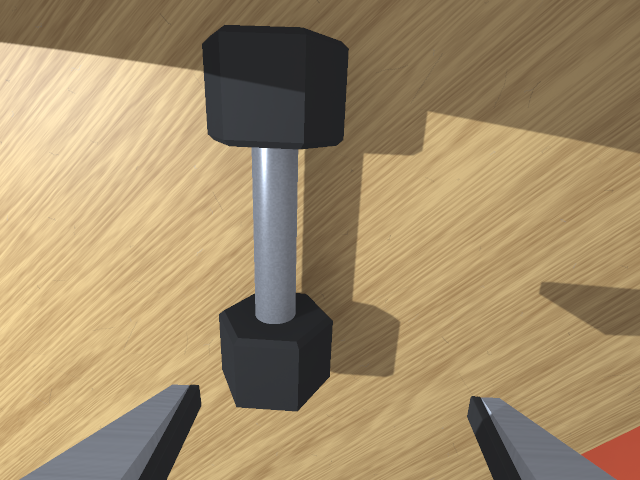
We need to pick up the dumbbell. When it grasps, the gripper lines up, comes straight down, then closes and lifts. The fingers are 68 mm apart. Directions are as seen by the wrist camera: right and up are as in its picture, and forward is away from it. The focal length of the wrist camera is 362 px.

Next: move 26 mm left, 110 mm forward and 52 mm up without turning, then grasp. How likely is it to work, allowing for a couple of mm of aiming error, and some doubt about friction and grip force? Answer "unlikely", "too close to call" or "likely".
too close to call

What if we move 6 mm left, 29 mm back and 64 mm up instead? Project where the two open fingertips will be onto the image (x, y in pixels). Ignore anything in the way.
[113, 108] and [498, 111]
